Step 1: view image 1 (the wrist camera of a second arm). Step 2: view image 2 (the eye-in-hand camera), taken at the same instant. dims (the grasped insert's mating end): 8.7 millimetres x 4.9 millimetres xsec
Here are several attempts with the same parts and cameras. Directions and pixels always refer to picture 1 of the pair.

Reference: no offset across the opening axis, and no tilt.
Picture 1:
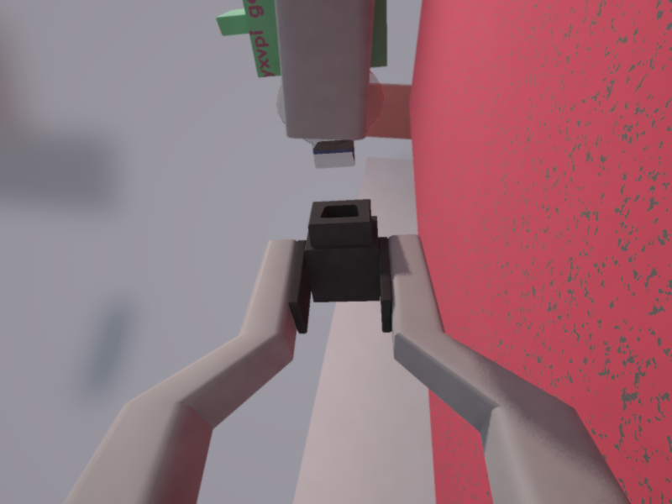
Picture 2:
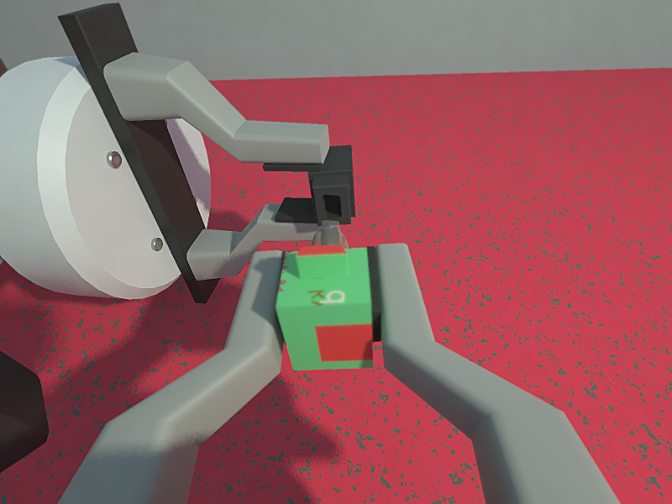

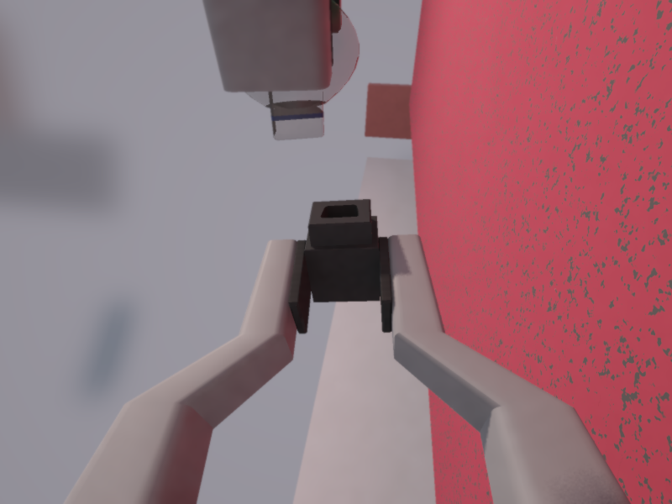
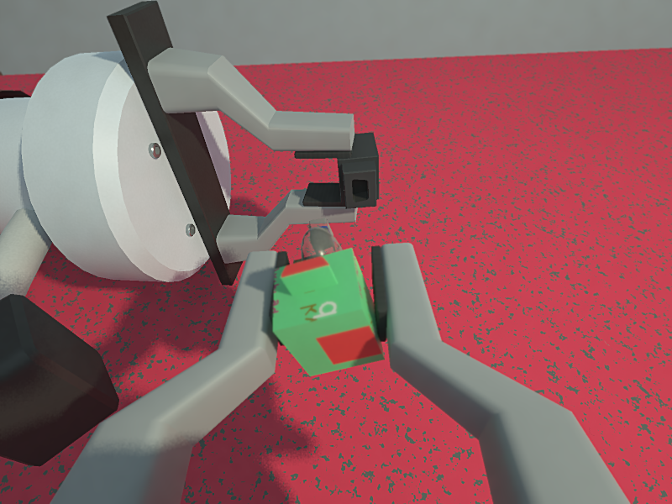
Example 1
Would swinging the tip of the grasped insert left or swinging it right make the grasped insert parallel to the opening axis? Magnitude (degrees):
4° right

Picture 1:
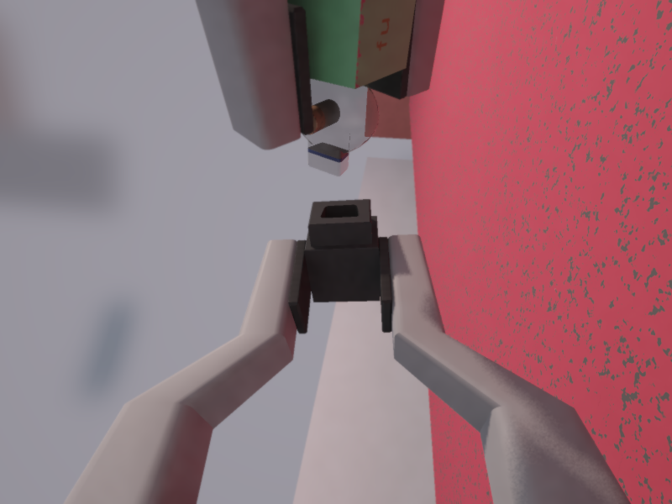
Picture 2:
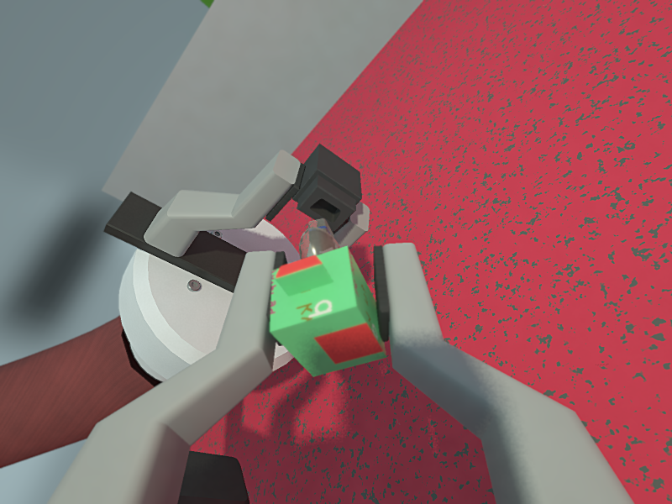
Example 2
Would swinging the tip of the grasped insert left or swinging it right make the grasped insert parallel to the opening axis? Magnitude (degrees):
7° right
